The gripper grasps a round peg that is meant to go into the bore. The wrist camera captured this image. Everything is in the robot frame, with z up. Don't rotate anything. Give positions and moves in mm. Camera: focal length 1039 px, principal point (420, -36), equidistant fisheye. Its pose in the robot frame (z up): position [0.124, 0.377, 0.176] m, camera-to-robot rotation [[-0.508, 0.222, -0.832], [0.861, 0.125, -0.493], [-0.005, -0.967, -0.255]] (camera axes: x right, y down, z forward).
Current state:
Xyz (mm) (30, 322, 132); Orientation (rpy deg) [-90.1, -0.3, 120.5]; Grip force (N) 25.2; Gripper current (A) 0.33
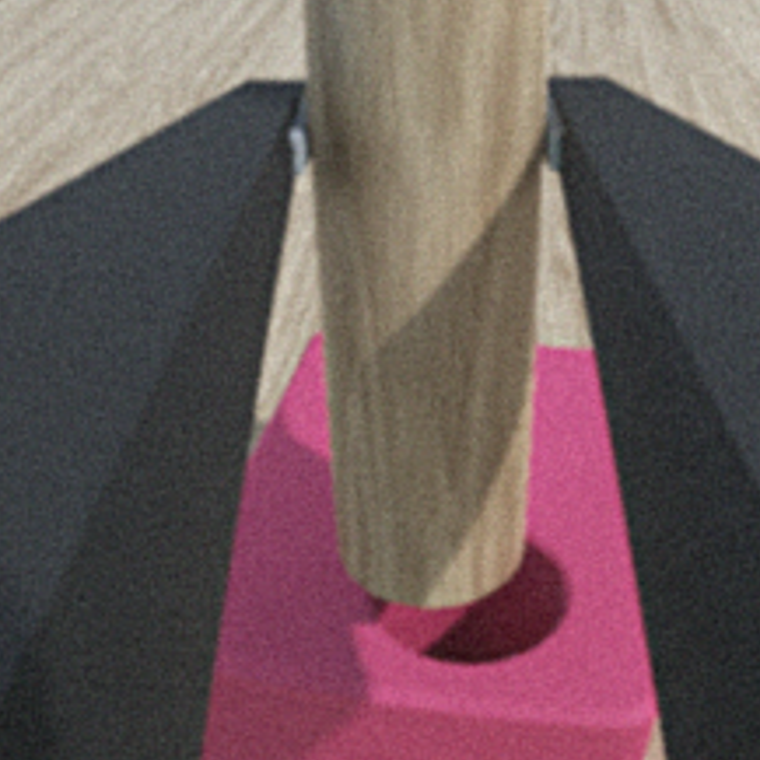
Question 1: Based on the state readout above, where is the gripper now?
(30, 322, 132)
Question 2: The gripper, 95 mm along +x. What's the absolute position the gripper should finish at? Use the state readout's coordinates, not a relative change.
(125, 322, 132)
